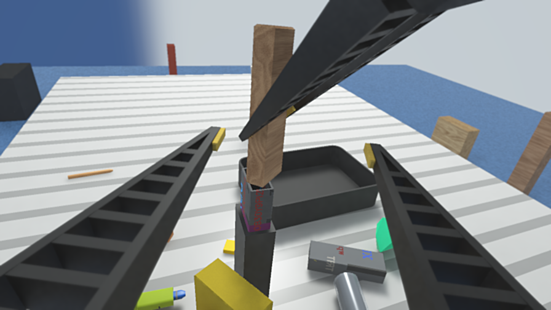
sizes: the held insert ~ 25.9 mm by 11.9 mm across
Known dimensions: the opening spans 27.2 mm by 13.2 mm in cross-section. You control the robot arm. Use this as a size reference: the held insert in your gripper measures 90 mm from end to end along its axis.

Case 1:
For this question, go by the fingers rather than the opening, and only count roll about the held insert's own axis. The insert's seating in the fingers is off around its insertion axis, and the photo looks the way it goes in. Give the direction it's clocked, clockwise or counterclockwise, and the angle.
counterclockwise, 12°
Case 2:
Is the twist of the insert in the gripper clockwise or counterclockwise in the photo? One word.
counterclockwise
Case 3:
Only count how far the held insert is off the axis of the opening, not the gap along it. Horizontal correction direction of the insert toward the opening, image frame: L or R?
L
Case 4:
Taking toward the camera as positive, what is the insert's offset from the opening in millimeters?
16.5 mm
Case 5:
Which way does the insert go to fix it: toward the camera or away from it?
Away from the camera, 16.5 mm.
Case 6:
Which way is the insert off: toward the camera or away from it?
Toward the camera, 16.5 mm.
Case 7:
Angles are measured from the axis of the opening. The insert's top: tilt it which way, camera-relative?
Toward the camera.
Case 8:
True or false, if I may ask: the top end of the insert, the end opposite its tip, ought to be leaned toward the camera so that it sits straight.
True
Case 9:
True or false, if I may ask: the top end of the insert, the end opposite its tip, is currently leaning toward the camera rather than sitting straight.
False
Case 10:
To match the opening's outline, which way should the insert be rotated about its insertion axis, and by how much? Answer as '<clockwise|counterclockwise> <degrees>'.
counterclockwise 43
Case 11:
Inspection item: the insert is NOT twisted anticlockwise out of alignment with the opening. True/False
True
